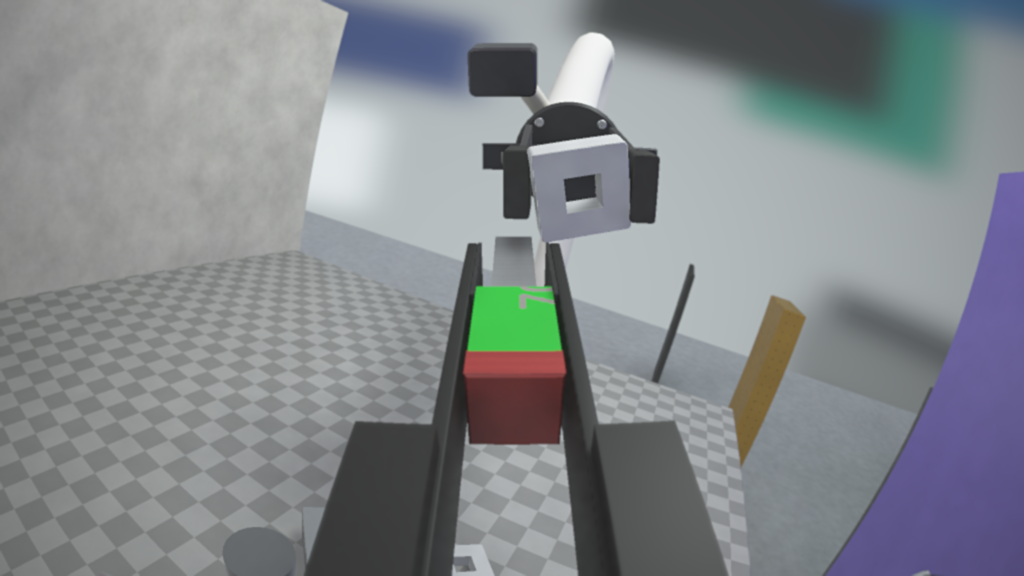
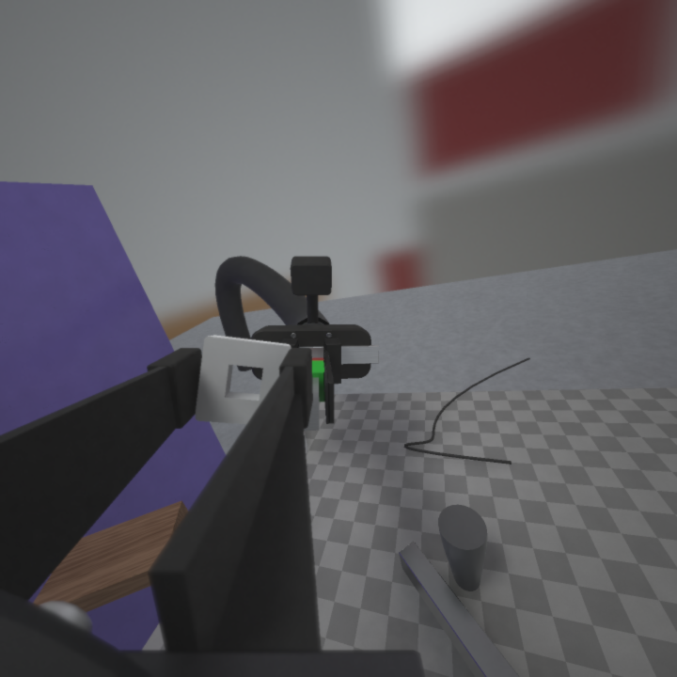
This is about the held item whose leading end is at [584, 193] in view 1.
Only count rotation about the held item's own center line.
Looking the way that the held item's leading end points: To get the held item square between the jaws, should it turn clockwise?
No
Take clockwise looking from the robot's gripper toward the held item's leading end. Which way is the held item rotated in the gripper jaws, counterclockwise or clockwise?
Clockwise
